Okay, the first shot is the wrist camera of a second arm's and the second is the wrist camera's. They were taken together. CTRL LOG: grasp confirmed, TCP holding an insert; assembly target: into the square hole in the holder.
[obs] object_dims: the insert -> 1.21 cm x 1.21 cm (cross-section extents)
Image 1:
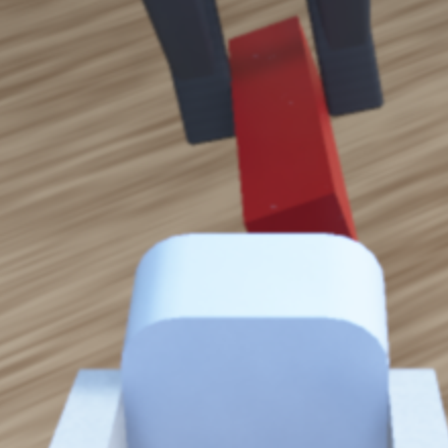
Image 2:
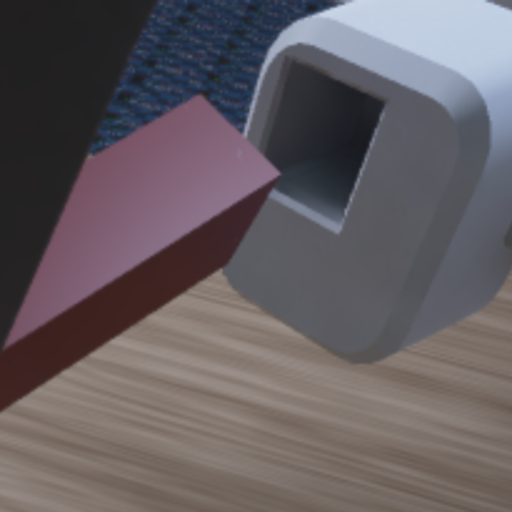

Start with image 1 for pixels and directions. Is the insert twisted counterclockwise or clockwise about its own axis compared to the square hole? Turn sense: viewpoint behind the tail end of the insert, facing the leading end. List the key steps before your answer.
Across its leading end, its midline runs from (259,264) to (350,233)
Matched to the square hole, that would run from (256,250) to (353,247)
So it's rolled about 19° clockwise
=> Clockwise
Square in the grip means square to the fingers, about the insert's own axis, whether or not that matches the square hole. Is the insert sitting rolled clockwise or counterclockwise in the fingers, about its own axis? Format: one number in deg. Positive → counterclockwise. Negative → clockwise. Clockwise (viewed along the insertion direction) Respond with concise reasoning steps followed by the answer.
Across its leading end, its midline runs from (259,264) to (350,233)
Square in the fingers, that would run from (257,258) to (352,239)
So it's rolled about 8° clockwise
=> -8
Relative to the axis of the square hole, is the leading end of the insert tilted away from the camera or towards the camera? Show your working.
Leading end at (305,248)
50 mm back along its center line: (282,105)
If it were straight, that would be at (306,71)
The difference has a component of 33.9 px away from the camera
At about 5.91 px/mm, that's 33.9 / 5.91 = 5.7 mm
Its tail end leans asin(5.7 / 50) = 7° that way, so its leading end points towards the camera
=> Towards
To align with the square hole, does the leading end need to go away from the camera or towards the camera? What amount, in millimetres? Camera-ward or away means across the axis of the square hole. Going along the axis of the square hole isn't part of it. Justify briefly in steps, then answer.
Image 1: leading end at (305,248), square hole at (291,299)
Image 2: leading end at (214,182), square hole at (312,145)
Let g be the gap along the axis, d the offset away from image 1's camera, and s the offset to the right in image 1
s ≈ 1.6 mm
In image 1 it looks 6.4 mm out along the axis: 0.56 g - 0.83 d + 0.01 s = 6.4
In image 2 it looks 9.7 mm out along the axis: 0.64 g + 0.45 d + 0.62 s = 9.7
Solving: g = 12.9 mm, d = 1.0 mm
=> Towards, 1.0 mm
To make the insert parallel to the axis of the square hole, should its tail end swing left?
No
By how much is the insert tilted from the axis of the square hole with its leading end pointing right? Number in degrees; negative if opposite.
4
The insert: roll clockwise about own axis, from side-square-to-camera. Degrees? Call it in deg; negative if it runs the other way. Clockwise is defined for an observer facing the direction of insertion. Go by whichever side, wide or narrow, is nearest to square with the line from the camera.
11
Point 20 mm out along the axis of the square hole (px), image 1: (293,212)
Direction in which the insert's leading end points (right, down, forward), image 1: [0.07, 0.46, -0.89]
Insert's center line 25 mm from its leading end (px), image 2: (41,289)
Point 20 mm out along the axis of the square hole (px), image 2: (177,198)
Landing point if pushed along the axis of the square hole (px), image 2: (298,149)
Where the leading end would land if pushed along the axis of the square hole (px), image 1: (304,306)
